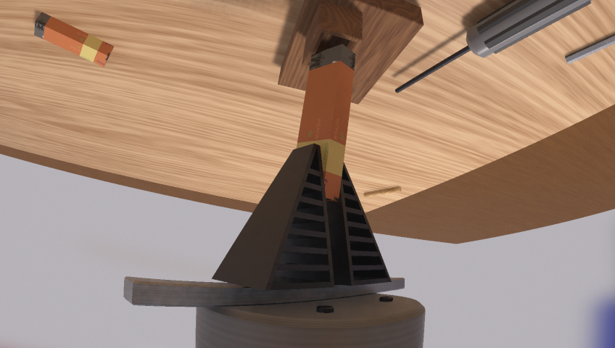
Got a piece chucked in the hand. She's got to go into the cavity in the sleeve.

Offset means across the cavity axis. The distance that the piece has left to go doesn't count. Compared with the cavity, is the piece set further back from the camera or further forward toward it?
Further forward
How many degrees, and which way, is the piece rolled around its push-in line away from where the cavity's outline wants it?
32° clockwise.
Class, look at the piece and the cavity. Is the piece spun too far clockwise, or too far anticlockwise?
clockwise
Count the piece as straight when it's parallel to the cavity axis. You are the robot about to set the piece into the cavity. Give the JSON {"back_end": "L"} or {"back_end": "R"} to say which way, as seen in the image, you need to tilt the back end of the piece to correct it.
{"back_end": "R"}
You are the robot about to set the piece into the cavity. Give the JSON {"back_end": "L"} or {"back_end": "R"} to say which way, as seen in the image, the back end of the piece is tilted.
{"back_end": "L"}
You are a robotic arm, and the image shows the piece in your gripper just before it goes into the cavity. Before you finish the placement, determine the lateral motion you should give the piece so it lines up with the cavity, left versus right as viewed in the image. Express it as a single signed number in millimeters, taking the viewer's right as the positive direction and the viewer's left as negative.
-1.4 mm
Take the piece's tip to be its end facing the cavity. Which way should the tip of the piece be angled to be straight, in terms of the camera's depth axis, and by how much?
Away from the camera, 10°
